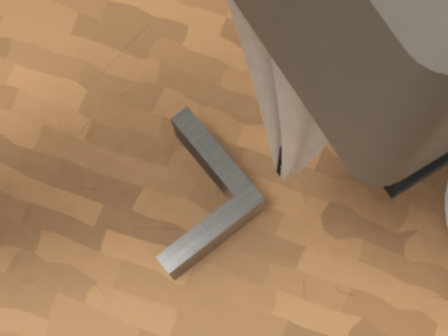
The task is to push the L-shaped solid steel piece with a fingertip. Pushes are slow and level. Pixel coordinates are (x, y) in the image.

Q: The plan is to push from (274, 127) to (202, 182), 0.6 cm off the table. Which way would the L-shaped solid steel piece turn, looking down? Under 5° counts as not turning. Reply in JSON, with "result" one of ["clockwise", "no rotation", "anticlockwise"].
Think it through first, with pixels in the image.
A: In the image, it goes mostly left.
The center of mass is at (211, 197). Projected to the push's height, it's at (212, 201).
The push's line passes above the center of mass.
Pushing left, above the center of mass, turns it counterclockwise.
Answer: {"result": "anticlockwise"}
